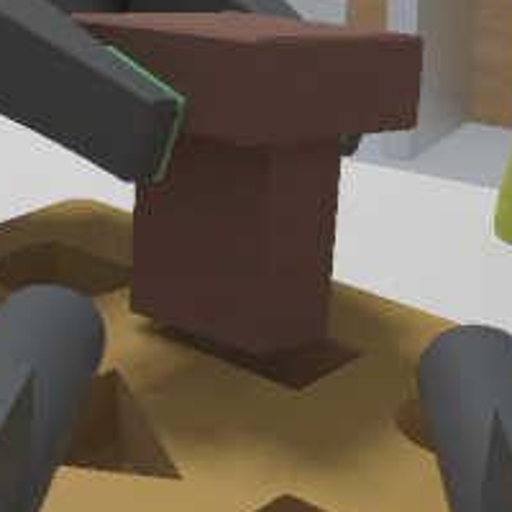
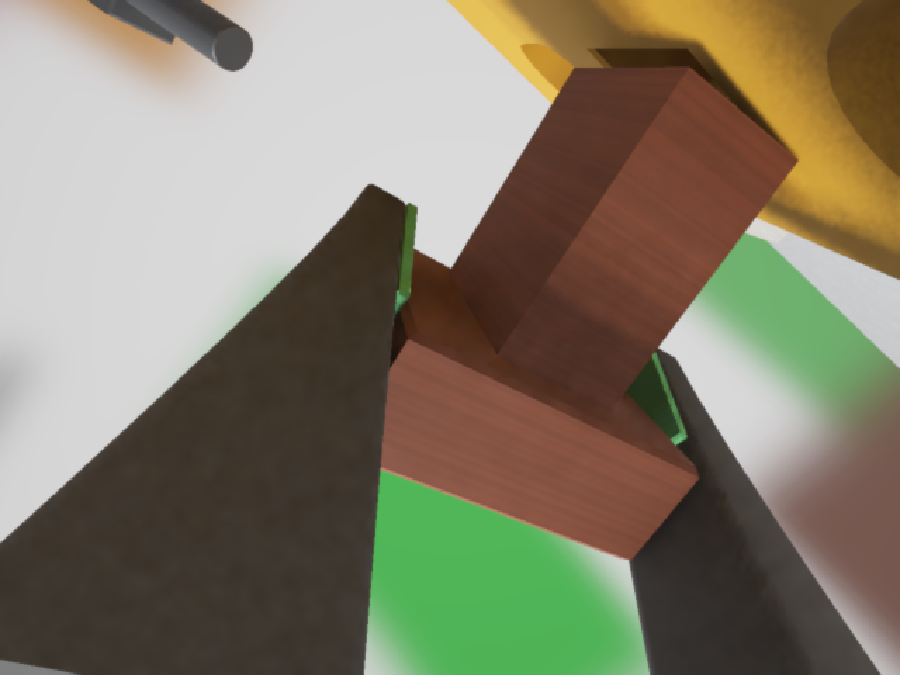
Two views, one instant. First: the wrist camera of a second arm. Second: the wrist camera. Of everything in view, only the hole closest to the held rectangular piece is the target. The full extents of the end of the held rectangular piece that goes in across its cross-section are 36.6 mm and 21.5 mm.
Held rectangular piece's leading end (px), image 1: (226, 323)
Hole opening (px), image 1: (259, 341)
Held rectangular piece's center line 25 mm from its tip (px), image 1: (234, 206)
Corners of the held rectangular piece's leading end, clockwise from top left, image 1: (129, 311), (199, 296), (326, 336), (257, 355)
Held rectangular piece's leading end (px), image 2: (671, 107)
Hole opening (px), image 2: (674, 100)
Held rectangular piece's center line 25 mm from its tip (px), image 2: (578, 245)
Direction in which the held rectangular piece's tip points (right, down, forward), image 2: [0.52, -0.82, -0.25]
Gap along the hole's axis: 2.8 mm
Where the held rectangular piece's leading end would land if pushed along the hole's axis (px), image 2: (684, 92)
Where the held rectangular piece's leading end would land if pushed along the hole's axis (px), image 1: (226, 335)

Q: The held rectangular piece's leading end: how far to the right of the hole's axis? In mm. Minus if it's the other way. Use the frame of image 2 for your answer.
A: 0.3

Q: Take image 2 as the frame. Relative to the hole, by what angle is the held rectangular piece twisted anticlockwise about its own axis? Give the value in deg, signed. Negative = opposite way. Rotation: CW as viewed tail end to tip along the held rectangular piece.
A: -2.2

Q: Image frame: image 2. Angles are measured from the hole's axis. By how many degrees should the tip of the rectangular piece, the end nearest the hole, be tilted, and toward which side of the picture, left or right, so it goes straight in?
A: 8.8° to the right

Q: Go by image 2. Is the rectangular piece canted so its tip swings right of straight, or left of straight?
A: Left

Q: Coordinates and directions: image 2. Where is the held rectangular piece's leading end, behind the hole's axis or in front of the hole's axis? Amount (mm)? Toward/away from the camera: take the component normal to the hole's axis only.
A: In front, 7.4 mm
